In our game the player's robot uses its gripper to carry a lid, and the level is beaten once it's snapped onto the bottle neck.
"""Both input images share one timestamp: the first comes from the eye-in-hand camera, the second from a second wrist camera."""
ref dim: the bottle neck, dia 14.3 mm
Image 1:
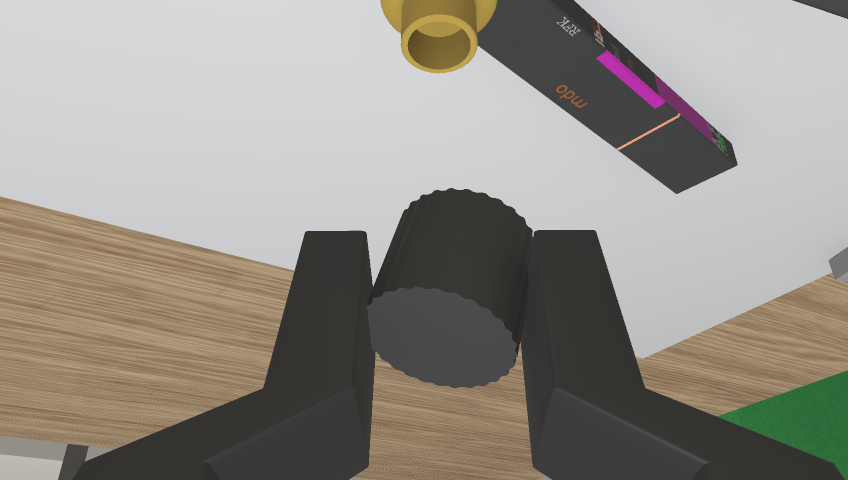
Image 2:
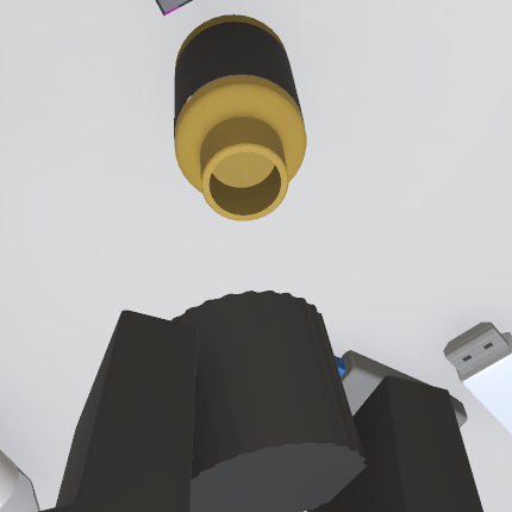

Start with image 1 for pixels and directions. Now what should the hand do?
Swing the lid's rear end 13.2 deg right and 13.5 deg away from the camera, pivoting on its leading end. Shift the lid 4.0 mm left and 1.1 mm towards the camera. Then slide it straight on.
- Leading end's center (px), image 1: (466, 242)
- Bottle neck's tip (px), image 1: (439, 46)
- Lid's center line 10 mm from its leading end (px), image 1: (452, 290)
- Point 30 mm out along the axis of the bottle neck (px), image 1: (440, 175)
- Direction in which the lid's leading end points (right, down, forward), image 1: [0.24, -0.69, 0.68]
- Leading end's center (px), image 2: (238, 343)
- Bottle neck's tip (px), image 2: (245, 184)
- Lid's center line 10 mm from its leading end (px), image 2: (254, 414)
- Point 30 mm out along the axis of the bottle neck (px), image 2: (258, 296)
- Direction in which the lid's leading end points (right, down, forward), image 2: [-0.19, -0.84, 0.51]
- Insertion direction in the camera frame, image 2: [-0.05, -0.67, 0.74]
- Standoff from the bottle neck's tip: 42.3 mm
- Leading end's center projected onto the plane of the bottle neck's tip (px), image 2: (224, 172)
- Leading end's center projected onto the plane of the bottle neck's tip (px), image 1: (460, 50)
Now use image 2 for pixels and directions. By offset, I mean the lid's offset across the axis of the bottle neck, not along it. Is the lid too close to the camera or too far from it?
Too close
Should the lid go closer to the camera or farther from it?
Farther
